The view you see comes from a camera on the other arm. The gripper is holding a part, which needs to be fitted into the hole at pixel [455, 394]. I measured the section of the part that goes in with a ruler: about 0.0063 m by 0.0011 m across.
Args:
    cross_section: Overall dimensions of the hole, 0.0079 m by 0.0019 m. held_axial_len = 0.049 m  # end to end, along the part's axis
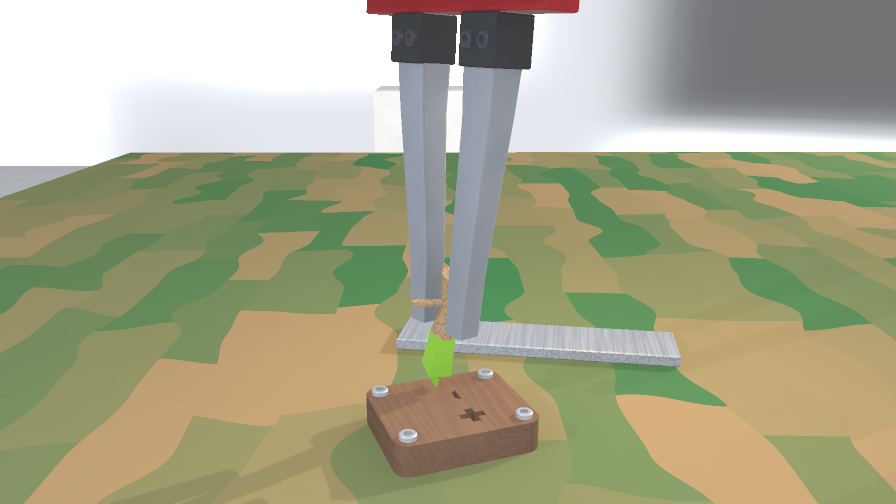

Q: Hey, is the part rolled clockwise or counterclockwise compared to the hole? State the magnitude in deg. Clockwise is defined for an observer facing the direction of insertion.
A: Hard to tell from this view: somewhere between 26° clockwise and 5° counterclockwise. A closer look or another angle would help.

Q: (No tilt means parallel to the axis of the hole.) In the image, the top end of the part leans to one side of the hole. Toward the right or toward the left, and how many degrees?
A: Toward the right, 9°

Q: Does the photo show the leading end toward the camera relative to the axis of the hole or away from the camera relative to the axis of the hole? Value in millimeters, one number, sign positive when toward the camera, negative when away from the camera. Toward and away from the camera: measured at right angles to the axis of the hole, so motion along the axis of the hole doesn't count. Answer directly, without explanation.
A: -6.8

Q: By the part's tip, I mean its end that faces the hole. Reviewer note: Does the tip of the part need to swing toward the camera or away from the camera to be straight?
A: The tip needs to swing 11° toward the camera.

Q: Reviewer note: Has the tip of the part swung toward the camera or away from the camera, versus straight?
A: The tip has swung 11° away from the camera.
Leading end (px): (433,382)
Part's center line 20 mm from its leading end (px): (441,340)
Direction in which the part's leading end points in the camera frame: [-0.16, 0.88, 0.44]
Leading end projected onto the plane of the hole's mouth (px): (433,386)
